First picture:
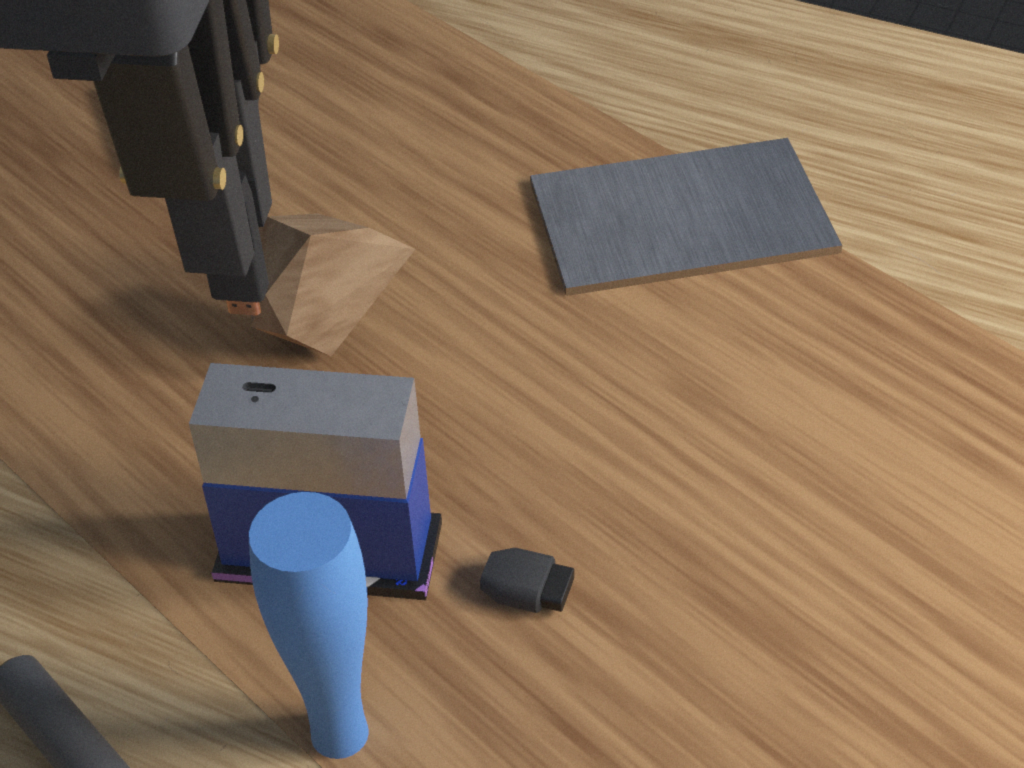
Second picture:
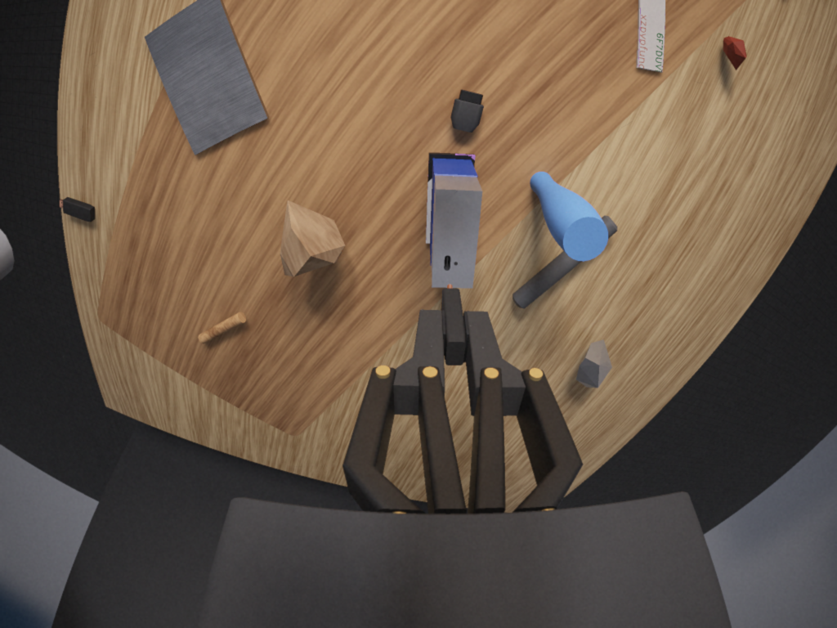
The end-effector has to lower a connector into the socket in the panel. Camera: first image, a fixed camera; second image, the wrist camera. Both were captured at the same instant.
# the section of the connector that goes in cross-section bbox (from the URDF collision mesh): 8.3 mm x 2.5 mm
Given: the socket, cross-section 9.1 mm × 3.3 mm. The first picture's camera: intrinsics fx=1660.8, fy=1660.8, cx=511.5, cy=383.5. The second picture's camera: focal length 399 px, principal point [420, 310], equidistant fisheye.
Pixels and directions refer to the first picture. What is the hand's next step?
It's lined up and straight, so push it straight in.
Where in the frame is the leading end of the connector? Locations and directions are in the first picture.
[244, 311]
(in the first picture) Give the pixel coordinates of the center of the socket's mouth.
[259, 387]
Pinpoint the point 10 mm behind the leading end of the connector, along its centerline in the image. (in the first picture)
[238, 282]
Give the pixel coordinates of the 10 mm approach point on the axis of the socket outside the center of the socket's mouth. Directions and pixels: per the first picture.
[253, 360]
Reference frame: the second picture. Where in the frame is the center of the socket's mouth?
[447, 263]
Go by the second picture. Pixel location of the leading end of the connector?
[449, 291]
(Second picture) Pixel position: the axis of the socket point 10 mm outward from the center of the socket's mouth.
[448, 272]
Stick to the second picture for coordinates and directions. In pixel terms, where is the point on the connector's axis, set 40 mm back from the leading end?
[454, 349]
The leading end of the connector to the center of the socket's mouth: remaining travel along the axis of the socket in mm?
27.1 mm
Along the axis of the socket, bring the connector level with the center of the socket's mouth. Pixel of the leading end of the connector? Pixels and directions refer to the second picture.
[446, 262]
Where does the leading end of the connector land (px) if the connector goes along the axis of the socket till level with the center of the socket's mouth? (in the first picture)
[259, 386]
